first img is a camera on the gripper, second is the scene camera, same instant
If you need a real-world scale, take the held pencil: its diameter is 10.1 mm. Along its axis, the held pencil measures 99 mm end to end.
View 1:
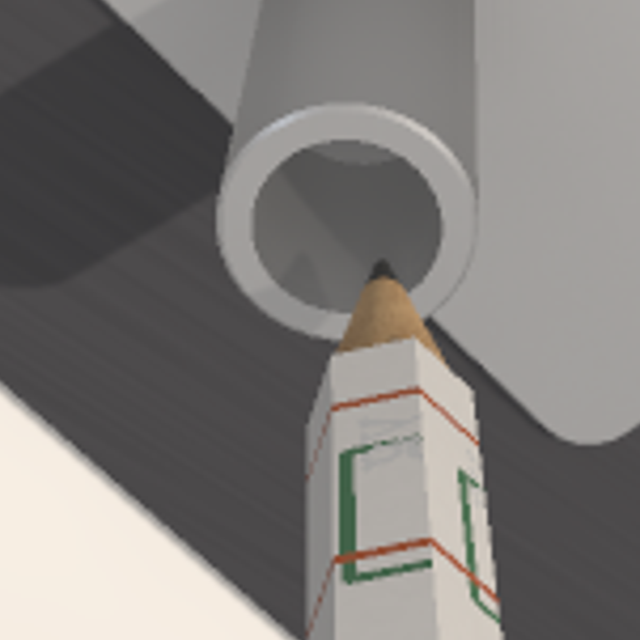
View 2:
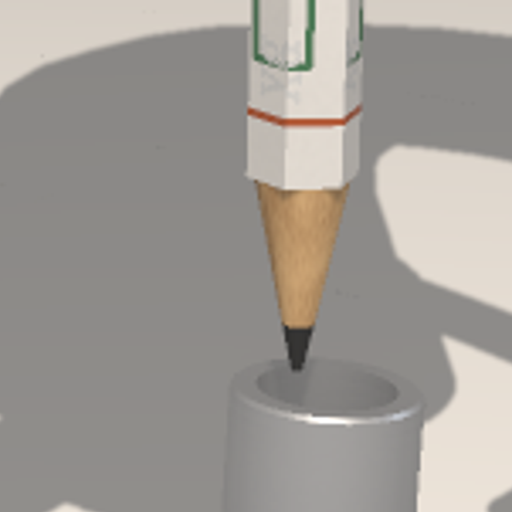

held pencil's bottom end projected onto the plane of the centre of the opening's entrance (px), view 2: (295, 388)
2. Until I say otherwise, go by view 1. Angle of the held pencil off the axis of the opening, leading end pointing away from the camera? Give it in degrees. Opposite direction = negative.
0
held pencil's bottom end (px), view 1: (381, 266)
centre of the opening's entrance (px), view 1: (346, 228)
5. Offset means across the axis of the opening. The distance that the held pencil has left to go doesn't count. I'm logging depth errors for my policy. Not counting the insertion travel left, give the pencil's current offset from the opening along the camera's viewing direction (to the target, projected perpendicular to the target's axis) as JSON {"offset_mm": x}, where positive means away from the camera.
{"offset_mm": 1.7}
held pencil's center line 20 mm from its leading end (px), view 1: (390, 420)
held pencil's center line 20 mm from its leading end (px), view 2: (302, 160)
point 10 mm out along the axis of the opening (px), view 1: (340, 296)
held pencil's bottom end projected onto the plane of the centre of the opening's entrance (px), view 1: (382, 254)
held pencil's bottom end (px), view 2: (296, 370)
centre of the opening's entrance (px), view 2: (327, 387)
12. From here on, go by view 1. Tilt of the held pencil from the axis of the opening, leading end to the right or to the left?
left
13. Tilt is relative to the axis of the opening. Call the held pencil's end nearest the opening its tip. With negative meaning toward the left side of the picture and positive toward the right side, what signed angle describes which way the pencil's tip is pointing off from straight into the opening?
-3°
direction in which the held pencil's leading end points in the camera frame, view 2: [0.01, 0.96, 0.27]
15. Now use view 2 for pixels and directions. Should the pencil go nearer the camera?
No
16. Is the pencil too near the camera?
Yes
